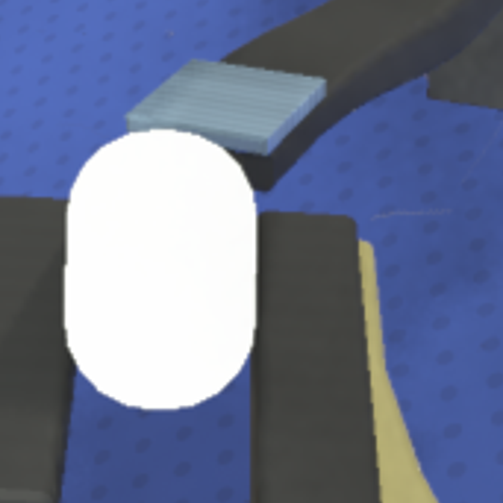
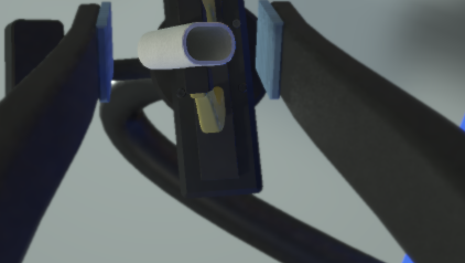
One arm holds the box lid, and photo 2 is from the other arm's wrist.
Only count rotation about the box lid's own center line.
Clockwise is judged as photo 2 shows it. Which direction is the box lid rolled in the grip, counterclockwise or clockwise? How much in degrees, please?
Clockwise, 2°

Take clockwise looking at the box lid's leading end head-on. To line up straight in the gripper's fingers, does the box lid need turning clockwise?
No

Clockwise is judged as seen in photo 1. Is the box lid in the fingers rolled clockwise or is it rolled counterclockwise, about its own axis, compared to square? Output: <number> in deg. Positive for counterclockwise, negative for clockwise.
2
